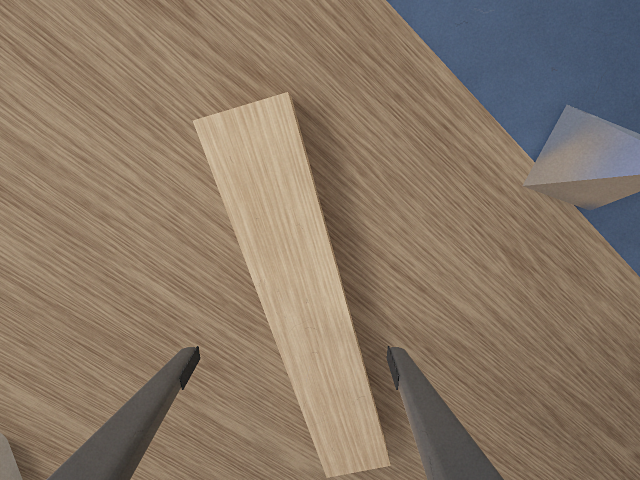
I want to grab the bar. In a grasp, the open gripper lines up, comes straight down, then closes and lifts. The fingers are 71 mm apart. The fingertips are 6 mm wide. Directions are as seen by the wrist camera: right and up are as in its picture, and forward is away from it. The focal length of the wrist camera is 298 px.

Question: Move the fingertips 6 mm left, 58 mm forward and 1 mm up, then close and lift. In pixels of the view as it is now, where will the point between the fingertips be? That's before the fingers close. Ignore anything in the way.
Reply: (291, 312)

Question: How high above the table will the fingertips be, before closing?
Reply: 11 mm

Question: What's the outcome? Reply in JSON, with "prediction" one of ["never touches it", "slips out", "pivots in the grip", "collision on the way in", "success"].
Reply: {"prediction": "success"}
